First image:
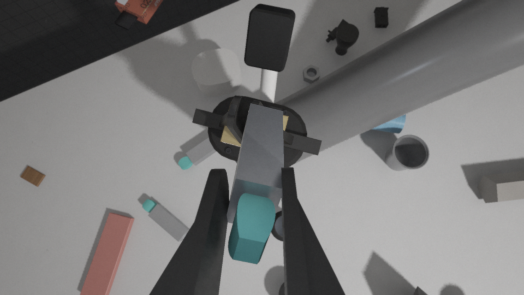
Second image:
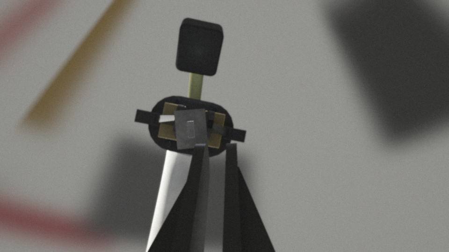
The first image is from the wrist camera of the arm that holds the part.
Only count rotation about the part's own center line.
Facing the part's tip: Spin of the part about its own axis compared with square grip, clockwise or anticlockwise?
Anticlockwise

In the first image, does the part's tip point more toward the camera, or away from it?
Away

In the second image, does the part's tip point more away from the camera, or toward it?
Toward

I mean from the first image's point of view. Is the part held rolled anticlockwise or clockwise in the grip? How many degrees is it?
Clockwise, 16 degrees
